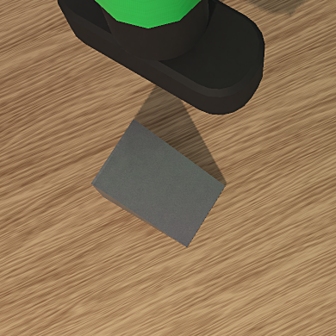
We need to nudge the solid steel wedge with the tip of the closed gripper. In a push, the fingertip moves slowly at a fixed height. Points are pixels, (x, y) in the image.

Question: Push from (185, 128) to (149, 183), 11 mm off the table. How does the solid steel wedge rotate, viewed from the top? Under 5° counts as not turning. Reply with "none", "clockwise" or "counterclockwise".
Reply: none
